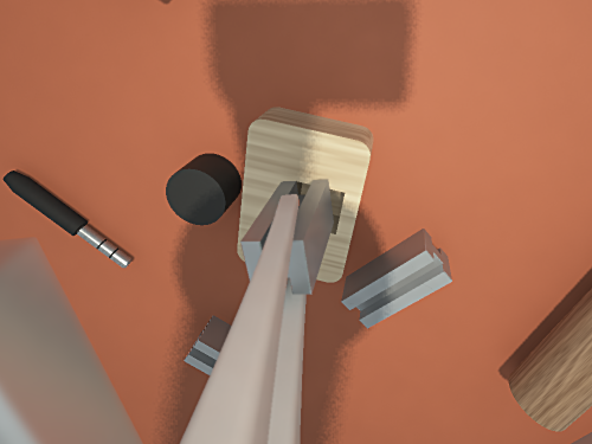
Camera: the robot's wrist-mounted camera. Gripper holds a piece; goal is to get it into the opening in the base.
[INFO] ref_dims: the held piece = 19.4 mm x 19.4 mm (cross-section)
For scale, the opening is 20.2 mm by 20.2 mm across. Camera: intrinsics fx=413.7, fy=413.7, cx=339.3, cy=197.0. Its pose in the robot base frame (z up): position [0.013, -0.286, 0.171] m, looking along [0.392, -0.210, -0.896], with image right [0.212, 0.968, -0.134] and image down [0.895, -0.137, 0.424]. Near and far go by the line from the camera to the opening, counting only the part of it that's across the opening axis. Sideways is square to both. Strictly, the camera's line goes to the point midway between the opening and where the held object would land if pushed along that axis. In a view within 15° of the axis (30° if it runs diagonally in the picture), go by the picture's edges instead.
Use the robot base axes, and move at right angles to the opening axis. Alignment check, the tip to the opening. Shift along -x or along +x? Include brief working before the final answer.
Move right ≈ 4.3 mm, along [0.57, 0.82, 0.00]
Move farther from the camera ≈ 1.8 mm, along [0.82, -0.57, 0.00]
x: 4.3 × 0.57 + 1.8 × 0.82 = 3.9 mm
Answer: +x
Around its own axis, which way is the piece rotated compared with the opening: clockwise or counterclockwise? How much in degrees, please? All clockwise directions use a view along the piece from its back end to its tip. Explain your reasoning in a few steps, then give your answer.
Across its tip, its midline runs from (285,202) to (331,201)
Matched to the opening, that would run from (285,196) to (331,207)
So it's rolled about 17° counterclockwise
Answer: Counterclockwise, 17°
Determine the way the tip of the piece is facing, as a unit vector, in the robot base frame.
[0.01, 0.00, -1.00]
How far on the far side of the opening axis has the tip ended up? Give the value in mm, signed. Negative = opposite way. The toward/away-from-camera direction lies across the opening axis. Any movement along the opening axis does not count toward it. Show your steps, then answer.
Tip at (308,201), opening at (316,208)
Gap along the axis ≈ 1.1 mm
Pushed straight in, it lands at (308,200)
Its miss has a component of 3.9 px closer to the camera
Scale that way ≈ 2.13 px/mm
Offset = 3.9 / 2.13 = 1.8 mm
Answer: -1.8
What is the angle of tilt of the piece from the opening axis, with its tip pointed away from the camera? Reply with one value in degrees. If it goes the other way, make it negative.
0
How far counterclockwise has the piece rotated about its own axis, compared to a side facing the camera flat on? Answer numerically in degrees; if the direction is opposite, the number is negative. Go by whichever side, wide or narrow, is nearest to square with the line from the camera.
30
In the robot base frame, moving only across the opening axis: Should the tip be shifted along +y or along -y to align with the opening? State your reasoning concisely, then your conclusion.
Move right ≈ 4.3 mm, along [0.57, 0.82, 0.00]
Move farther from the camera ≈ 1.8 mm, along [0.82, -0.57, 0.00]
y: 4.3 × 0.82 + 1.8 × -0.57 = 2.5 mm
Answer: +y
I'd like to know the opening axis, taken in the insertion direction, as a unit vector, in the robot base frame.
[0.00, 0.00, -1.00]
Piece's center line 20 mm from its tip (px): (297,225)
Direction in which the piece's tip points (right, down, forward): [0.13, -0.42, 0.90]
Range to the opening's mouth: 17.2 cm
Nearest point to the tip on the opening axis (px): (316,209)
